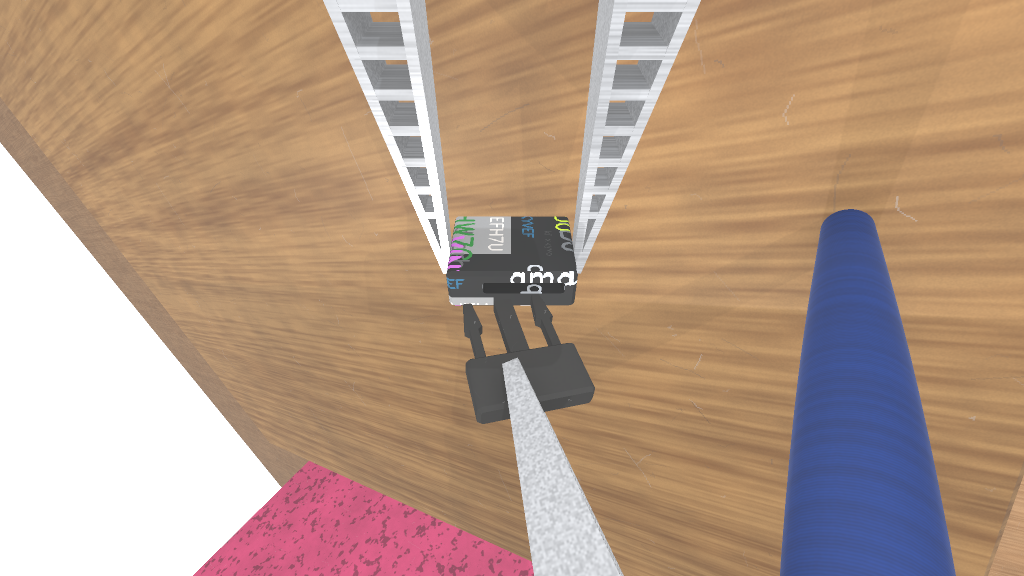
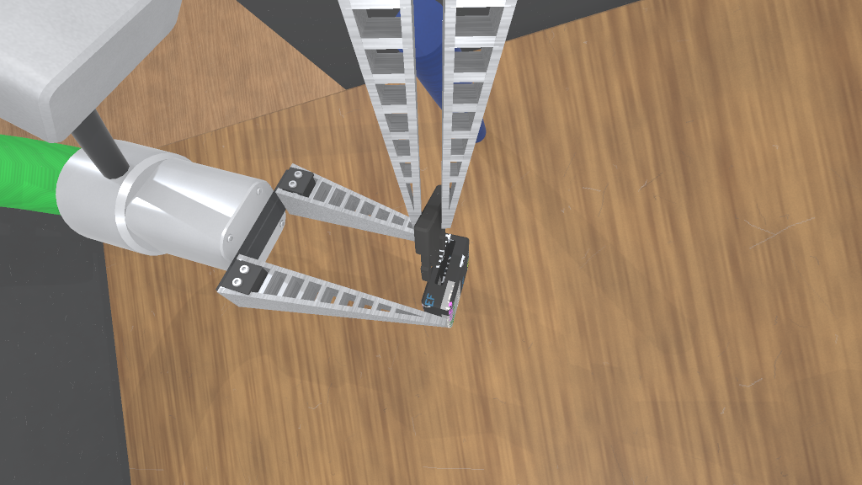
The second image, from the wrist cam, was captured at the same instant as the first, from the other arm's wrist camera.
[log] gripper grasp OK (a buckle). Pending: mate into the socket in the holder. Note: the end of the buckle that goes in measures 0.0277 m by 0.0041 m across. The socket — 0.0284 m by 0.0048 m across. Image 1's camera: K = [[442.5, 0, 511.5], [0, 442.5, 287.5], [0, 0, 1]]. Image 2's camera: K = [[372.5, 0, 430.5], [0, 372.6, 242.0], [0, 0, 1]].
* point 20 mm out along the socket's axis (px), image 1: (525, 331)

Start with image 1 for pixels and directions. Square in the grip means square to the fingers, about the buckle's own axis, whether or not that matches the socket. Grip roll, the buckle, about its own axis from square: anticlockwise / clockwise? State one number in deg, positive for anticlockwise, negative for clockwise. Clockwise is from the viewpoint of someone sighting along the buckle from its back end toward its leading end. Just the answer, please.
-21
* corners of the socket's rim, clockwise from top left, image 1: (482, 283), (565, 283), (564, 293), (483, 293)
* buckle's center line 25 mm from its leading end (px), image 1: (522, 363)
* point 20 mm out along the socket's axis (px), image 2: (443, 244)

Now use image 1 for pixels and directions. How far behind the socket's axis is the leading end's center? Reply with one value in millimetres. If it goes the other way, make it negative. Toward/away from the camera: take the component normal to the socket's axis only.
-4
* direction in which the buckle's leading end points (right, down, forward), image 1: [-0.25, -0.64, 0.72]

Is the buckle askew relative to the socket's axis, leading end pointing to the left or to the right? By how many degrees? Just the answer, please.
left, 15°
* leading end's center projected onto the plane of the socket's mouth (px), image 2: (435, 271)
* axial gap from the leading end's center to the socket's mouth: 11 mm
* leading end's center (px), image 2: (433, 262)

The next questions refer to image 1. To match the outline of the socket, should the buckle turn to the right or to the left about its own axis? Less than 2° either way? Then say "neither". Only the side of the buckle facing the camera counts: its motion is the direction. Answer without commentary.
left
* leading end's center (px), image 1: (501, 303)
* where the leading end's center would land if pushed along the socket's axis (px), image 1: (502, 280)
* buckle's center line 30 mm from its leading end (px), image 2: (433, 221)

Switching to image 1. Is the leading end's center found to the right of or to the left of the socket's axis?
left

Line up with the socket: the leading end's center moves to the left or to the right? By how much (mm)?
right, 7 mm
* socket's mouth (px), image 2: (445, 261)
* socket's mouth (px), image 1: (523, 288)
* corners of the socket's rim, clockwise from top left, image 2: (447, 238), (456, 240), (442, 285), (434, 283)

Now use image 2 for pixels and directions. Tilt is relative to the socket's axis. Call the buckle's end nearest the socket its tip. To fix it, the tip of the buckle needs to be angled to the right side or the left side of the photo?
It needs to be angled to the right side.
